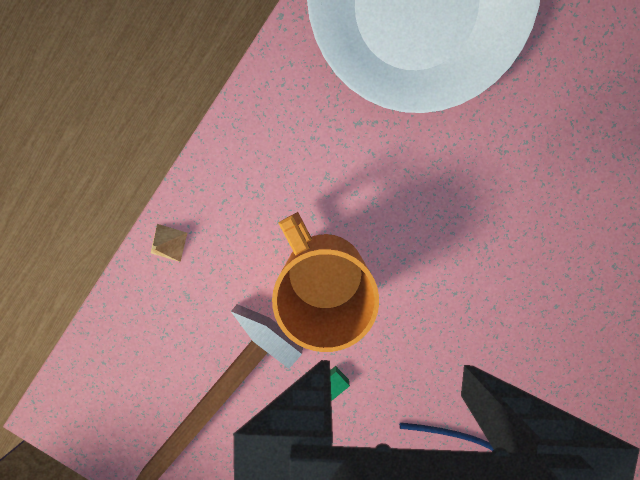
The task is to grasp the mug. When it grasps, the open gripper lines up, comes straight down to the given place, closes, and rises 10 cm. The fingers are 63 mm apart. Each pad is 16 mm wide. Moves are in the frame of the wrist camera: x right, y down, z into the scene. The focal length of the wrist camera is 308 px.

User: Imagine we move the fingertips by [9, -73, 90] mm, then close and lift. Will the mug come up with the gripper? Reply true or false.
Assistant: false
